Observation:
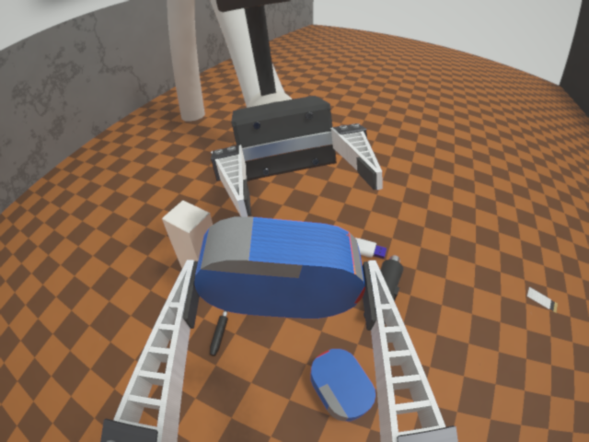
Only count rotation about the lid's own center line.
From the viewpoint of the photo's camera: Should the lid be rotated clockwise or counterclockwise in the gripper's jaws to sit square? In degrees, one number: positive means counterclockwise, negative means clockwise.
+8
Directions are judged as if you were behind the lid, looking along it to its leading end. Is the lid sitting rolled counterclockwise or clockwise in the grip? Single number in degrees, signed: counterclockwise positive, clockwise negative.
-8
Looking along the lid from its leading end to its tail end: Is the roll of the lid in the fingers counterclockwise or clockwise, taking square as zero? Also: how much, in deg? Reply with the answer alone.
8° counterclockwise
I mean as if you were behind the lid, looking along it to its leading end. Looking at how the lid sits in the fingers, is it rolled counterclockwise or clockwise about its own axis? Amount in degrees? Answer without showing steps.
8° clockwise
